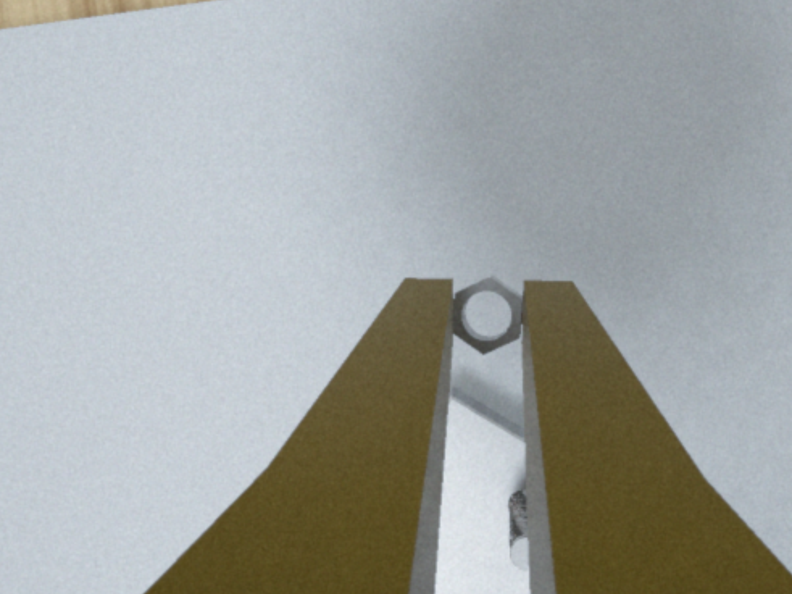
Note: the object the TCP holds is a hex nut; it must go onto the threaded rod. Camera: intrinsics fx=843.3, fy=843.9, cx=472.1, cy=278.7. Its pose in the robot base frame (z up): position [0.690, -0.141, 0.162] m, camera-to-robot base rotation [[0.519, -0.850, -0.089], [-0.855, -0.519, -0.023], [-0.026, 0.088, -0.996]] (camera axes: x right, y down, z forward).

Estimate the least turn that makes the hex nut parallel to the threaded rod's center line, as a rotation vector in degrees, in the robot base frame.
[4, 1, 0]
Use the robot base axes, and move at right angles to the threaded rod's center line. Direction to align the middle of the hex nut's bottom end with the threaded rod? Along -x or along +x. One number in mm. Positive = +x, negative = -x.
-30.8
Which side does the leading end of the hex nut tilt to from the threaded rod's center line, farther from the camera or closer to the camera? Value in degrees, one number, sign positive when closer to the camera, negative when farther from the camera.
-2
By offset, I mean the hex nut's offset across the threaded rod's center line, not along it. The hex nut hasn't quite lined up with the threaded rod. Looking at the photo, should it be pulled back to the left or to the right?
It should be pulled back to the right.
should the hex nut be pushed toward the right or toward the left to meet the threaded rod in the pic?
toward the right
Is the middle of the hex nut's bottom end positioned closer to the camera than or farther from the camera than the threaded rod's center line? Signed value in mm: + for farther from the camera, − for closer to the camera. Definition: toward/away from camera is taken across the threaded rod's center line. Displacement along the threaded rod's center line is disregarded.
-40.1
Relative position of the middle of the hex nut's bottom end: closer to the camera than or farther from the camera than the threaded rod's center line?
Closer
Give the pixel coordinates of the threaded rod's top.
(527, 554)
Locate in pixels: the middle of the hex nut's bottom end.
(489, 312)
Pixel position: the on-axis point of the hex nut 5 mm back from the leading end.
(486, 316)
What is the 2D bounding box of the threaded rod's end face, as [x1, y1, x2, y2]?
[509, 536, 545, 571]
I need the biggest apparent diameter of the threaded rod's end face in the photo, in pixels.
36 px
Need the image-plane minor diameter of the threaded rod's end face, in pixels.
35 px
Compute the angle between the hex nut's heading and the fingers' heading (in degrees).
24°
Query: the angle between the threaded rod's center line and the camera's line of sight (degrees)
23°
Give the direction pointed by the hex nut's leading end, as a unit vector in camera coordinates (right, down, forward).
[0.10, -0.06, 0.99]
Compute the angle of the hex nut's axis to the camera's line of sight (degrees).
7°
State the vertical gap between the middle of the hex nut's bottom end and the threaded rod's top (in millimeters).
8.1 mm
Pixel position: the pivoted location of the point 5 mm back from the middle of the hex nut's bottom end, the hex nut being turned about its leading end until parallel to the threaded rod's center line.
(489, 317)
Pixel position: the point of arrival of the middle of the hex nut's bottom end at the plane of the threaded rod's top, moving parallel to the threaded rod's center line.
(489, 305)
